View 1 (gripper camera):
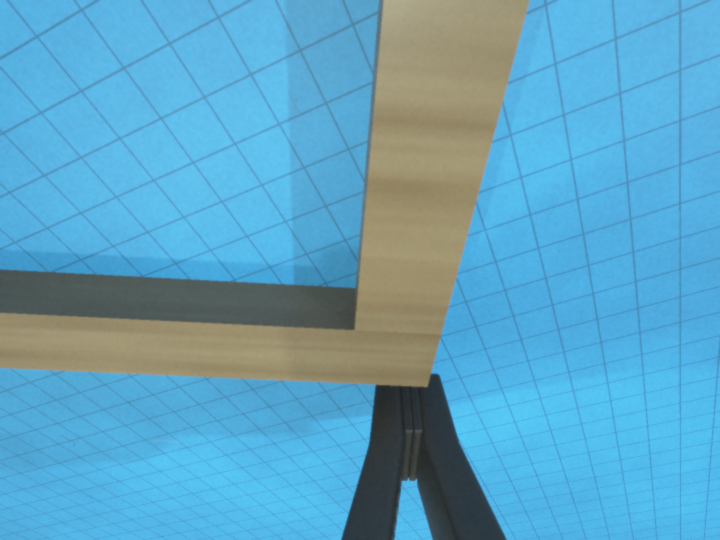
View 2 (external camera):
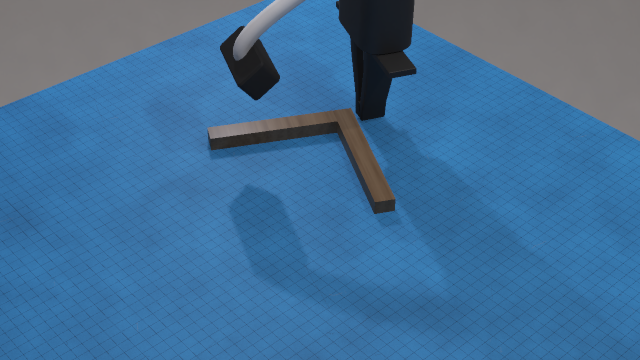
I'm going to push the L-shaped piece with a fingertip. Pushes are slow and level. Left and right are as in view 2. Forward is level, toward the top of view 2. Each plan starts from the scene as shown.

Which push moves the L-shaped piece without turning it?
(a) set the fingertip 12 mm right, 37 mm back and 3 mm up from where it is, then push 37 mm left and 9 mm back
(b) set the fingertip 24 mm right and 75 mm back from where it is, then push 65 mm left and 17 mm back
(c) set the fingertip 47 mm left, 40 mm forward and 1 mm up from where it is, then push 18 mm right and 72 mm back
(a)

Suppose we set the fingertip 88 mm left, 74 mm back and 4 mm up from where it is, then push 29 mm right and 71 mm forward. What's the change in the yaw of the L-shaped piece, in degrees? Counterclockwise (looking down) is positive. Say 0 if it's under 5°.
-24

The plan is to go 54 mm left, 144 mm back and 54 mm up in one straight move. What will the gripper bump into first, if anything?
The L-shaped piece

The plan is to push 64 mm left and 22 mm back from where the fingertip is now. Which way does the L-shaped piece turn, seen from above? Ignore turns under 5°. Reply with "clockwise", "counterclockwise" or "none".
counterclockwise

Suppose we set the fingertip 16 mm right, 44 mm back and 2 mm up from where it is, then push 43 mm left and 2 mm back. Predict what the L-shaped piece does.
It slides along with almost no turn.

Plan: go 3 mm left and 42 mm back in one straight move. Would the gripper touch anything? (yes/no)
yes

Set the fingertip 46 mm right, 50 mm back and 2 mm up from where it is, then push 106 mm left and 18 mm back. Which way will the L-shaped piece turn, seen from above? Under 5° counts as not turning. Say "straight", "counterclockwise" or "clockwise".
clockwise

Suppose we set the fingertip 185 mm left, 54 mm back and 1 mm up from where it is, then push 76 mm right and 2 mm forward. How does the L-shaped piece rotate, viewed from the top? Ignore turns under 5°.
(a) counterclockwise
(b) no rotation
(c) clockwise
b
